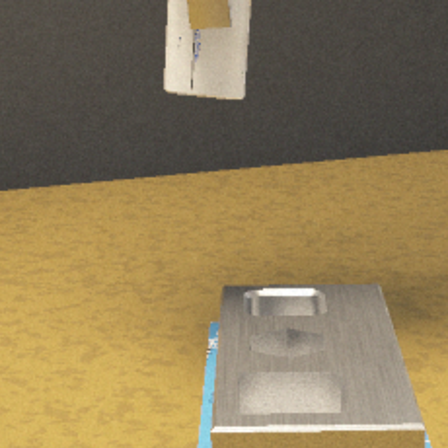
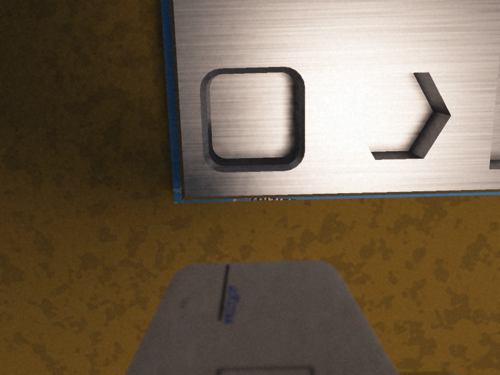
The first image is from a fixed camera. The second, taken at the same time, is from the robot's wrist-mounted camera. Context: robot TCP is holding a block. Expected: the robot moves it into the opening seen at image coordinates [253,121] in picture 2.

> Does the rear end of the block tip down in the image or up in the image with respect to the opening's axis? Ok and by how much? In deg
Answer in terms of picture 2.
6° up
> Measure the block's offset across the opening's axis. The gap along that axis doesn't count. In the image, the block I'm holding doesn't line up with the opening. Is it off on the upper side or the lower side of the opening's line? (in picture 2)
lower
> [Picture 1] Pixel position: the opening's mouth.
(284, 302)
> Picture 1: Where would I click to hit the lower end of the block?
(205, 90)
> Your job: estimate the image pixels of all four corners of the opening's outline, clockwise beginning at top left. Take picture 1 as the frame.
(248, 291), (319, 290), (323, 313), (247, 314)
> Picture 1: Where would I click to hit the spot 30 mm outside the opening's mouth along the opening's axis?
(284, 235)
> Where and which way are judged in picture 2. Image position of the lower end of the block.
(257, 342)
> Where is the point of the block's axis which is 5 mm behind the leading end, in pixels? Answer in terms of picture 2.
(258, 356)
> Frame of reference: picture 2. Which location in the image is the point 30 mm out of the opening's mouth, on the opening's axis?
(253, 131)
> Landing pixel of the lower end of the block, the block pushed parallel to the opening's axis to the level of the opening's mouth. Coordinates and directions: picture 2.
(254, 208)
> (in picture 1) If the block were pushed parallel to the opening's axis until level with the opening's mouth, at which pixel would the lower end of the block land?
(212, 302)
